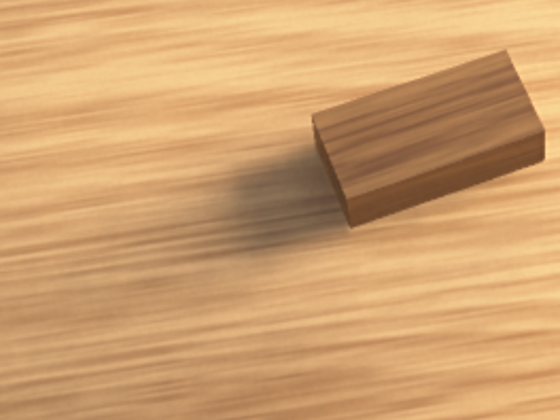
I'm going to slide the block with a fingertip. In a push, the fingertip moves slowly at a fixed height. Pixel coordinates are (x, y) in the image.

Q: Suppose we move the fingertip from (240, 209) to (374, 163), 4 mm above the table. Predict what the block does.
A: It slides along with almost no turn.
